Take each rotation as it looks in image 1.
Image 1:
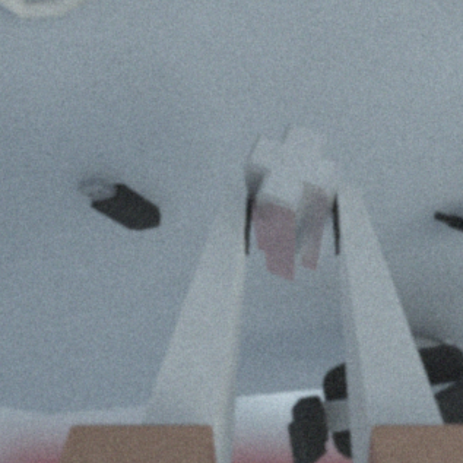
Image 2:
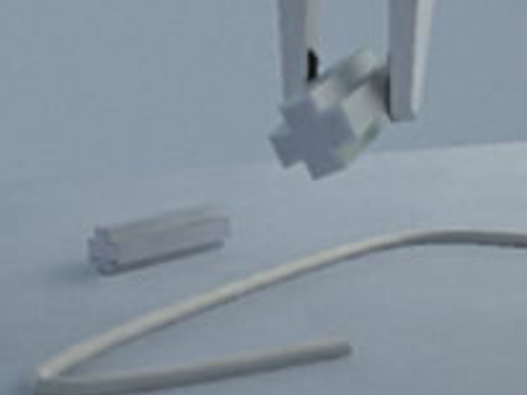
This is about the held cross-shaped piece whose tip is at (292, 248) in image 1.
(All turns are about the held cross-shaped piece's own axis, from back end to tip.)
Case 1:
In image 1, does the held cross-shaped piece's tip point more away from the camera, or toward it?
away
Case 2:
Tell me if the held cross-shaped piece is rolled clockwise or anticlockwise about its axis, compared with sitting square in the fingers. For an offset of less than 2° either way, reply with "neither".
clockwise
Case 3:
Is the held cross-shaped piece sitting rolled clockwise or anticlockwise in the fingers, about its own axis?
clockwise
